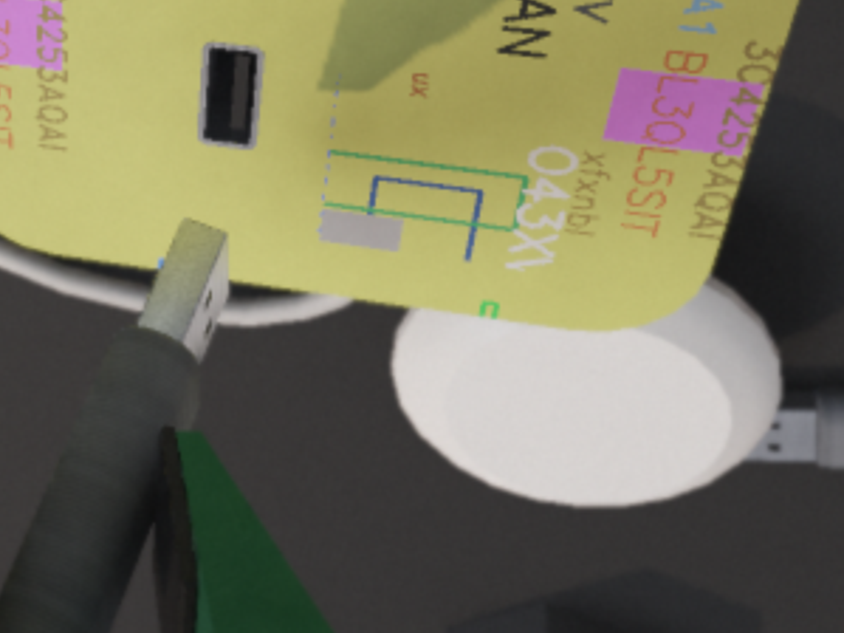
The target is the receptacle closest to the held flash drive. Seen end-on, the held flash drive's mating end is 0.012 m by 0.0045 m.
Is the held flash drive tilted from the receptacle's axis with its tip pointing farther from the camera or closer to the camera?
Closer

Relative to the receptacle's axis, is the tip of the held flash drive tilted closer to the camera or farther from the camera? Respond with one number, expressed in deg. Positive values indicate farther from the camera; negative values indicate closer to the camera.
-16

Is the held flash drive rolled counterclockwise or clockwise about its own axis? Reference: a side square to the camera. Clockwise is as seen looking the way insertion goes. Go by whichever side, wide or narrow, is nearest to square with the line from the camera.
Counterclockwise

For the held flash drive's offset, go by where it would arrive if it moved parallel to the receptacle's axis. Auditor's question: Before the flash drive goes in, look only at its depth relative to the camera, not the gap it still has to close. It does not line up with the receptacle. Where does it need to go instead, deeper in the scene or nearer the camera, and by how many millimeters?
Nearer the camera, 6 mm

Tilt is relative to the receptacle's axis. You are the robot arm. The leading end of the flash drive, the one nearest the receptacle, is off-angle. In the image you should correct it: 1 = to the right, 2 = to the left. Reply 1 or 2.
2

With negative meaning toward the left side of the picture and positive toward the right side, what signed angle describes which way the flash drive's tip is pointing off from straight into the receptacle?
+12°
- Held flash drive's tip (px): (206,255)
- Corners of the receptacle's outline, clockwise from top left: (209,46), (258,52), (249,145), (203,139)
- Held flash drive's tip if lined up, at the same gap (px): (211,211)
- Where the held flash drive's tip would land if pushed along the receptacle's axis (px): (224,139)
